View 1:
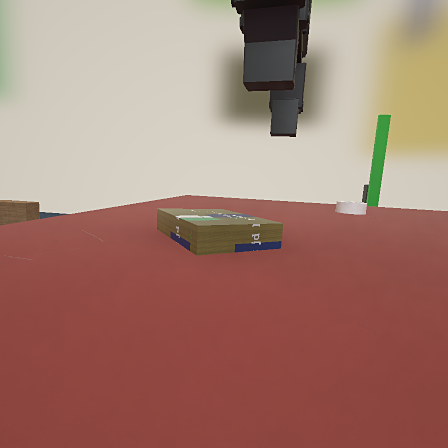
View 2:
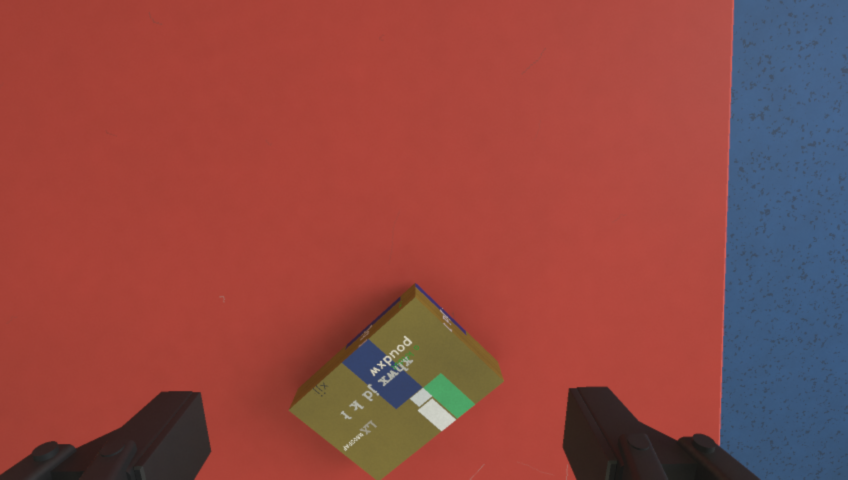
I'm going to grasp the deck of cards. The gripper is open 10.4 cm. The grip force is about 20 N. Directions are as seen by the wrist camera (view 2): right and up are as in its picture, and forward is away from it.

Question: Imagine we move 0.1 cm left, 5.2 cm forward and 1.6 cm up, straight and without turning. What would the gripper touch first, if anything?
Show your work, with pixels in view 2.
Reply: Path of the gripper's tip: (386, 419) to (396, 329)
Height above the table: 8.2 cm to 2.8 cm
Nothing is in the way.
Answer: Nothing

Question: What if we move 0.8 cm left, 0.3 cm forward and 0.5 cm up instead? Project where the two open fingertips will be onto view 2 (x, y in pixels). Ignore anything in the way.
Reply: (182, 401) and (533, 397)
